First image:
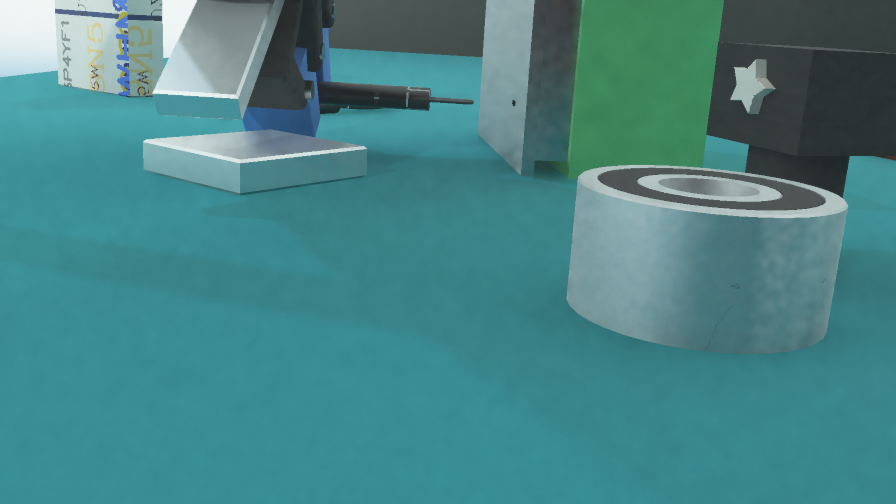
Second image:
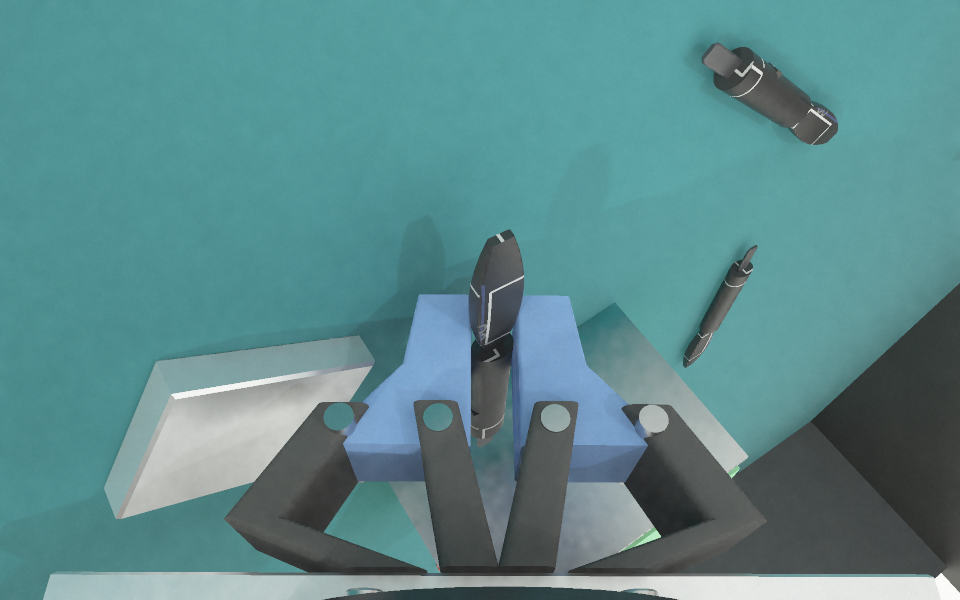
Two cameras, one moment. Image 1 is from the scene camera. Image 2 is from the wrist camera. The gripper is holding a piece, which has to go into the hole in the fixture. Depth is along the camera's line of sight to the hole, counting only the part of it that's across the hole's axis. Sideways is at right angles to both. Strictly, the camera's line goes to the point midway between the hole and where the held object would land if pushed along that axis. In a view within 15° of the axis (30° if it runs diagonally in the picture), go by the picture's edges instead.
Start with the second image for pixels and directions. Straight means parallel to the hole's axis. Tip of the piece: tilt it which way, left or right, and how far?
9.2° to the right

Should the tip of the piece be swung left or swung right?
It should be swung right.

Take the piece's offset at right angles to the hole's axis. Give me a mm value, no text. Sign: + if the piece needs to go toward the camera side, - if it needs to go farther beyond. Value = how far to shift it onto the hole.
2.1

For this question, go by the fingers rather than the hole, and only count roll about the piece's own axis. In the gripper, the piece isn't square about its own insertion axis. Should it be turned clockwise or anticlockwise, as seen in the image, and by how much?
clockwise, 30.6°

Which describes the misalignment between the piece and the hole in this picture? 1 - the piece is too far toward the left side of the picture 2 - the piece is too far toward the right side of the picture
2

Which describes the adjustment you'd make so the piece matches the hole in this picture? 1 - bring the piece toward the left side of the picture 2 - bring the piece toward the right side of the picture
1

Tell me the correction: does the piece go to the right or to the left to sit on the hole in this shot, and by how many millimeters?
To the left, 8.2 millimeters
